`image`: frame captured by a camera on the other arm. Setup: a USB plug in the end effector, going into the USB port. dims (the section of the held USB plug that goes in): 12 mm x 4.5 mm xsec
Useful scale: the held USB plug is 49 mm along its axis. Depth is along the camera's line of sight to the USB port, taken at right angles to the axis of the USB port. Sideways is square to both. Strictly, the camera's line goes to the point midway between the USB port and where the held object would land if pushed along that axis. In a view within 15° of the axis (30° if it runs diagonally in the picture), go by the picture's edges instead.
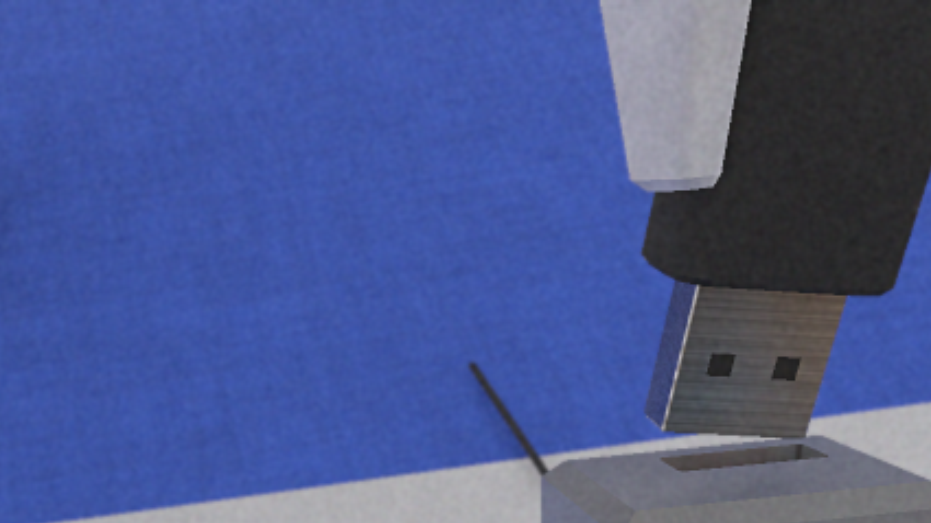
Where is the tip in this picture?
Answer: (722, 427)
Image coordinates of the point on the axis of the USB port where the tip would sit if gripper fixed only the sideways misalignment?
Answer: (744, 417)
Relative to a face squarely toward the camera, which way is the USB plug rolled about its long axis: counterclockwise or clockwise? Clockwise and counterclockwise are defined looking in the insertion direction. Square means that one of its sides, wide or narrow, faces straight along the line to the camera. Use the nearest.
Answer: counterclockwise
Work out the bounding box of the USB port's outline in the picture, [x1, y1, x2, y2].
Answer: [656, 443, 831, 471]
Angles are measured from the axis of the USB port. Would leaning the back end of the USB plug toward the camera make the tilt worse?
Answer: Yes
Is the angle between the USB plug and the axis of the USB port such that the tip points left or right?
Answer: left
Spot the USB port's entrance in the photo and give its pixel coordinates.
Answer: (742, 457)
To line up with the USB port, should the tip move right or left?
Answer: right
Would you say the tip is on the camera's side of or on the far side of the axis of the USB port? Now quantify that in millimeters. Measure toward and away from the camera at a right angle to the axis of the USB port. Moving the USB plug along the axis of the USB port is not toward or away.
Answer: camera's side, 4 mm
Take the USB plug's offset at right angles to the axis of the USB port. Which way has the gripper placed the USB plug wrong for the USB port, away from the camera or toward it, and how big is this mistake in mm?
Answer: Toward the camera, 4 mm.
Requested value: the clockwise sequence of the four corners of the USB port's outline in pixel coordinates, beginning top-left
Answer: (656, 458), (801, 443), (831, 456), (680, 471)
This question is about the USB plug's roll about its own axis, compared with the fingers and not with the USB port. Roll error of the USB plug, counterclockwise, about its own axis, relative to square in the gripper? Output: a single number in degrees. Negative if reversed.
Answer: -26
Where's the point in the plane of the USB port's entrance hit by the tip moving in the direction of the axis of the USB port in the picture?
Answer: (721, 467)
